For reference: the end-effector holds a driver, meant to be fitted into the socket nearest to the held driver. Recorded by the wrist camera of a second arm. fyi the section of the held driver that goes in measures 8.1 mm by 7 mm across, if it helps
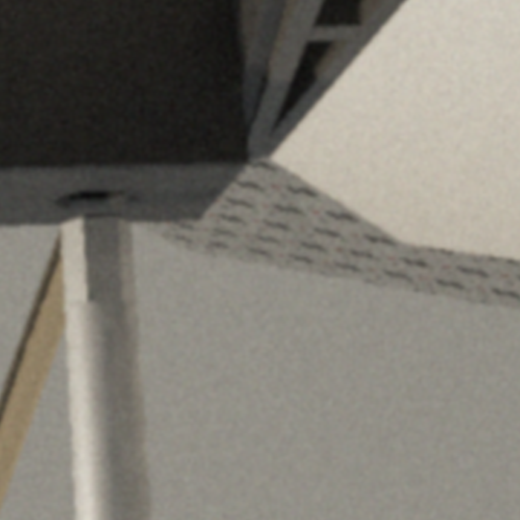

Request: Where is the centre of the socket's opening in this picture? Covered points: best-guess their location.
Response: (94, 200)

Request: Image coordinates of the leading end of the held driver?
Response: (96, 220)

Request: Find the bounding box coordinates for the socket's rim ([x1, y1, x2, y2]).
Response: [59, 192, 130, 208]

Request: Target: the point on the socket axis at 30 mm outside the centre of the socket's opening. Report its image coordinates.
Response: (111, 469)

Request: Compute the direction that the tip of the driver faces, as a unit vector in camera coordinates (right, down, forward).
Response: [-0.04, -0.95, 0.30]

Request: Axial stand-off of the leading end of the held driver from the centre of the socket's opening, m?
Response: 0.0023 m

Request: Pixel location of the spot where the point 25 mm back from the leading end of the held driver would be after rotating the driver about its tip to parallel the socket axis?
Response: (109, 443)

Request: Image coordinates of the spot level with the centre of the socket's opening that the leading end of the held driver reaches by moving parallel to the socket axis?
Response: (94, 200)

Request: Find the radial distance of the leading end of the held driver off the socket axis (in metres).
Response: 0.0000 m
